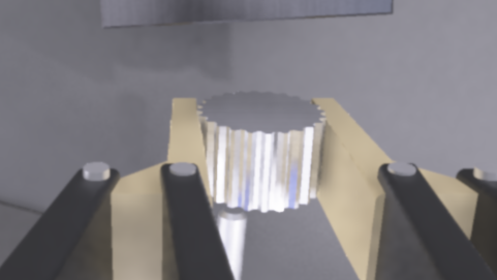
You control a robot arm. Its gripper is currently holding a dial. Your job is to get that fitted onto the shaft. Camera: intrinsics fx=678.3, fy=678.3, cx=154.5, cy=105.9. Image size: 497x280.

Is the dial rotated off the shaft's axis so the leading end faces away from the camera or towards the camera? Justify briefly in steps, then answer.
If it were straight, the dial would be seen about 70° from end-on
It's seen about 64° from end-on
Its tail end leans 70 - 64 = 6° towards the camera, so its leading end points away from the camera
=> Away
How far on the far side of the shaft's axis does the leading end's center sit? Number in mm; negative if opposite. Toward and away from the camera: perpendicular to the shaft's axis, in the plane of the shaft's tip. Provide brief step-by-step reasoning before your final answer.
Leading end at x=256, y=182, shaft at x=232, y=210
Gap along the axis ≈ 9.7 mm
Pushed straight on, it lands at x=252, y=220
Its miss has a component of 8.0 px towards the camera
Scale that way ≈ 1.65 px/mm
Offset = 8.0 / 1.65 = 4.8 mm
=> -4.8
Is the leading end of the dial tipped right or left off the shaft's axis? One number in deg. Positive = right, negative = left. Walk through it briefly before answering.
Leading end at x=256, y=182
10 mm back along its center line: x=258, y=142
If it were straight, that would be at x=260, y=141
The difference has a component of 1.8 px left
At about 4.43 px/mm, that's 1.8 / 4.43 = 0.4 mm
Its tail end leans asin(0.4 / 10) = 2° that way, so its leading end points right
=> +2
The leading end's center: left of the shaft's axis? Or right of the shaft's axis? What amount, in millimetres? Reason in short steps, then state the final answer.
Leading end at x=256, y=182, shaft at x=232, y=210
Gap along the axis ≈ 9.7 mm
Pushed straight on, it lands at x=252, y=220
Its miss has a component of 20.9 px right
Scale that way ≈ 4.21 px/mm
Offset = 20.9 / 4.21 = 5.0 mm
=> 5.0 mm right
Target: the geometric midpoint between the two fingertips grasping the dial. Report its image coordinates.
x=251, y=136
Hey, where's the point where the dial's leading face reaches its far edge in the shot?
x=257, y=159
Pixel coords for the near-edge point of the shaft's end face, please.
x=232, y=214
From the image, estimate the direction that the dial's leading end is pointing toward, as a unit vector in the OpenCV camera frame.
[0.00, 0.94, 0.33]
